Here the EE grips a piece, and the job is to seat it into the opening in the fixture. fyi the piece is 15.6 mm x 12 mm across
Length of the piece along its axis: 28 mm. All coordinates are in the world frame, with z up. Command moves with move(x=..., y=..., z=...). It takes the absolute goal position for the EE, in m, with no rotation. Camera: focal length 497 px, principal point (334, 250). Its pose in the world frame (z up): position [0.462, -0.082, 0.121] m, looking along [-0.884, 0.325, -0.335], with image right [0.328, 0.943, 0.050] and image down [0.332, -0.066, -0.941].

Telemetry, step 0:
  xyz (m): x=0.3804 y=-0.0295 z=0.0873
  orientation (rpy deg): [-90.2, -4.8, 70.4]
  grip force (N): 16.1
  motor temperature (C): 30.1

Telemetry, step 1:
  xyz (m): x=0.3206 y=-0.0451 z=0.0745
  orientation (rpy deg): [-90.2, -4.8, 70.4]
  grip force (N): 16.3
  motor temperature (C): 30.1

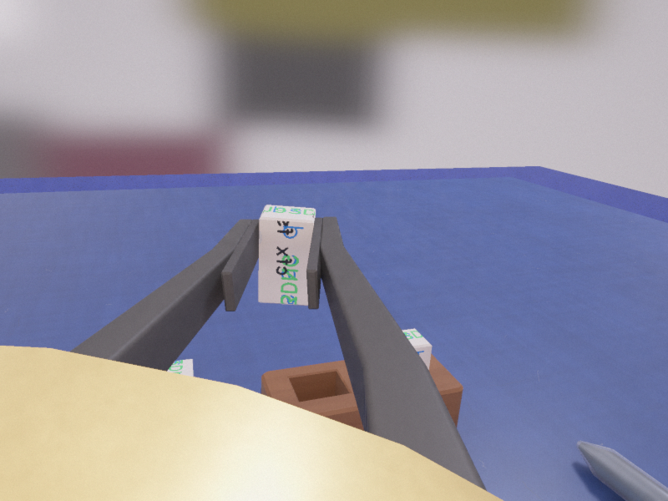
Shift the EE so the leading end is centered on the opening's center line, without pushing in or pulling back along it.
move(x=0.3272, y=-0.0348, z=0.0745)
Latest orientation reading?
[-90.2, -4.8, 70.4]
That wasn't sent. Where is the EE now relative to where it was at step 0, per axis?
x=-0.0598 y=-0.0156 z=-0.0128
